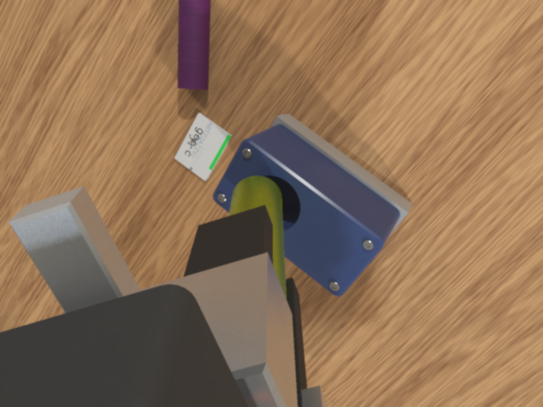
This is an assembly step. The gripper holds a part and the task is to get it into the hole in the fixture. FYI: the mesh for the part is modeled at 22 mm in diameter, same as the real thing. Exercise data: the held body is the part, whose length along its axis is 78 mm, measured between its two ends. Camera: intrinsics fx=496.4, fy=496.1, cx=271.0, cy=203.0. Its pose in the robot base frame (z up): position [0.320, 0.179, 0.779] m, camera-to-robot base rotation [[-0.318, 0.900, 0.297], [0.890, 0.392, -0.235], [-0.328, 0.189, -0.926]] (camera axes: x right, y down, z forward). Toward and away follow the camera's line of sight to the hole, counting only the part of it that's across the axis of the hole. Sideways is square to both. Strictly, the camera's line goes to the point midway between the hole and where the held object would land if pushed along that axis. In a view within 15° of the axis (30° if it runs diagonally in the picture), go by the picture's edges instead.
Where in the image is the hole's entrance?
(272, 204)

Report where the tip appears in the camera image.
(256, 198)

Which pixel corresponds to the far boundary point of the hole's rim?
(253, 218)

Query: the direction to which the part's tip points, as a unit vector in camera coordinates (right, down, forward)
[0.00, -0.42, 0.91]

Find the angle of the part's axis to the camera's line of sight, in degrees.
24°

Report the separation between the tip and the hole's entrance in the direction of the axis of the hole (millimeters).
8.6 mm

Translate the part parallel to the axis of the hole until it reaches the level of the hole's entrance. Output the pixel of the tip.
(265, 192)

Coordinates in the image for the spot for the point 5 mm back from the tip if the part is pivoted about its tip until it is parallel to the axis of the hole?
(251, 202)

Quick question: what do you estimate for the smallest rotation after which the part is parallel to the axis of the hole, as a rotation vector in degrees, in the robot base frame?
[24, 3, -4]

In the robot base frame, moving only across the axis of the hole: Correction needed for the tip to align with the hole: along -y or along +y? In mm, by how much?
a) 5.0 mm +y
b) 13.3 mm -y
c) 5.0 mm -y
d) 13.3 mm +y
a

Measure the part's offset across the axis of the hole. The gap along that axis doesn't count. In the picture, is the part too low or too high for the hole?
It's too high in the picture.

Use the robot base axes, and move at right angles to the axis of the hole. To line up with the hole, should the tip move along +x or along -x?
+x

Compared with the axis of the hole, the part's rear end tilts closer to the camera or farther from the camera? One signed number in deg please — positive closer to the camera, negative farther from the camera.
16

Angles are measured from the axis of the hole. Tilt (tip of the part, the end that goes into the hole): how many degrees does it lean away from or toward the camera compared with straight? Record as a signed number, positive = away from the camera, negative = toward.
16°

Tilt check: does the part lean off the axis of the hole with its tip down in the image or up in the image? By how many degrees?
up, 19°

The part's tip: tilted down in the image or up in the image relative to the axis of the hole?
up
